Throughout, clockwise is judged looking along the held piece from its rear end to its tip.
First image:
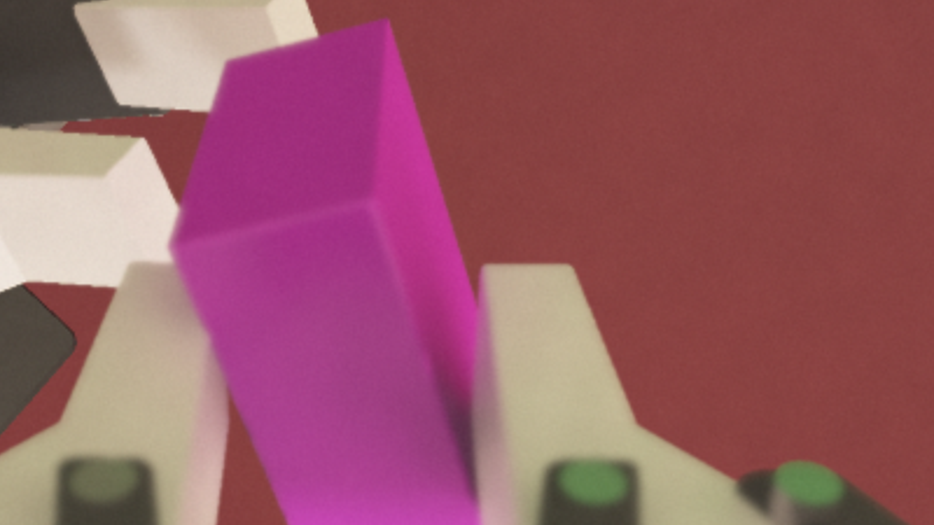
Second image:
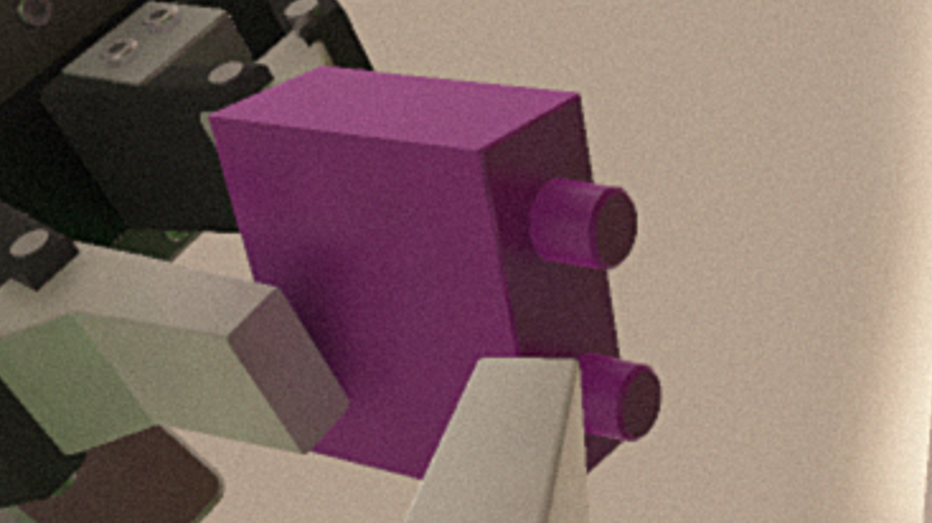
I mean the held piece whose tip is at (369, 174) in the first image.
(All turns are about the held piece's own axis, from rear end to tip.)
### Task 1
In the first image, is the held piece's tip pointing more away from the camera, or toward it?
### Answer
Away
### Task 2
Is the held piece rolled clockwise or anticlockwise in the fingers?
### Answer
Anticlockwise
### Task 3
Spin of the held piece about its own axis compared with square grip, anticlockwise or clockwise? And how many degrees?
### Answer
17° anticlockwise
